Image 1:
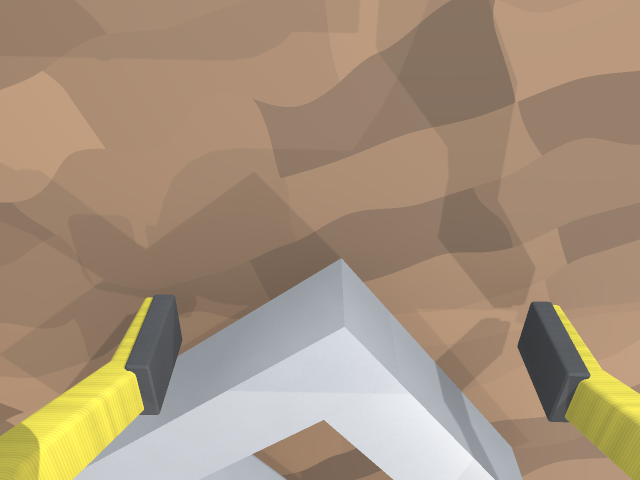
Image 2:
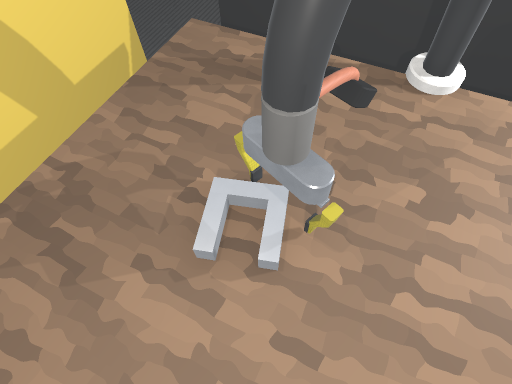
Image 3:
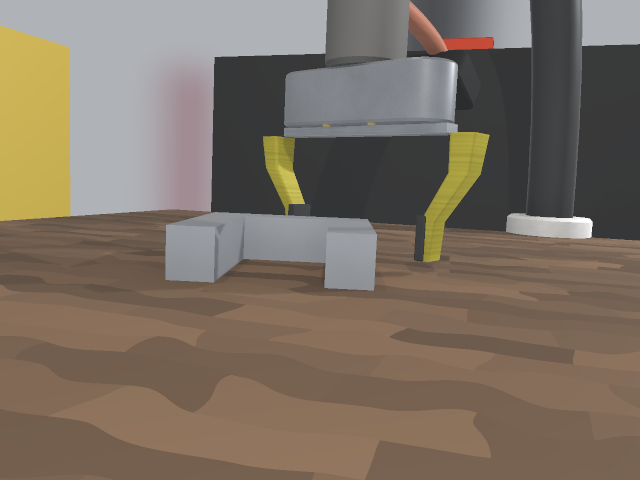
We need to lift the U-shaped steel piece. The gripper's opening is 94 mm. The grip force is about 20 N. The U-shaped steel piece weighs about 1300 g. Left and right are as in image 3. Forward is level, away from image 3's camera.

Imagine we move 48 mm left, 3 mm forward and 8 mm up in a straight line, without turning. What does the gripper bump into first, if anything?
The U-shaped steel piece
